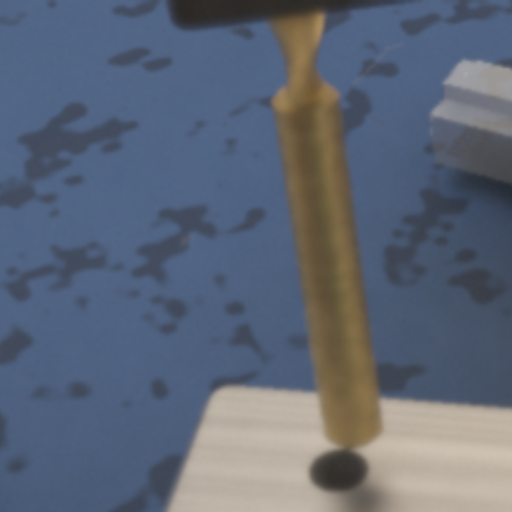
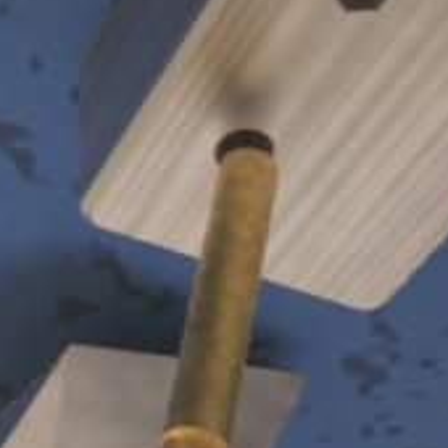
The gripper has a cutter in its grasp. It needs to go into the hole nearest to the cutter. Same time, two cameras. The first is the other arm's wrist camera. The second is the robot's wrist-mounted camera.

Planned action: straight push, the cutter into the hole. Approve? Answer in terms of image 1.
No. Swing the cutter's tail end 12° toward the viewer, pivoting on its leading end. Move the cutter 1.8 mm to the left. Then push it straight in.
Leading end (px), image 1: [354, 435]
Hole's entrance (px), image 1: [338, 470]
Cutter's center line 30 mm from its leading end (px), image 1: [306, 108]
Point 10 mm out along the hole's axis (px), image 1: [325, 387]
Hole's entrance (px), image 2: [244, 151]
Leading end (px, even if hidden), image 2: [249, 167]
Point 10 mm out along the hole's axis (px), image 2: [252, 234]
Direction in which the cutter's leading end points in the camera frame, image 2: [0.20, -0.80, 0.57]
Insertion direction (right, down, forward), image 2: [0.00, -0.82, 0.57]
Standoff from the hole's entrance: 3.8 mm
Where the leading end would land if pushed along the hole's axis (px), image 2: [246, 136]
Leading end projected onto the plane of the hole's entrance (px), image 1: [358, 466]
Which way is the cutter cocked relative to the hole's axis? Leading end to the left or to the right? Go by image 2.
Right
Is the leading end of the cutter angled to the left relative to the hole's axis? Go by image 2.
No
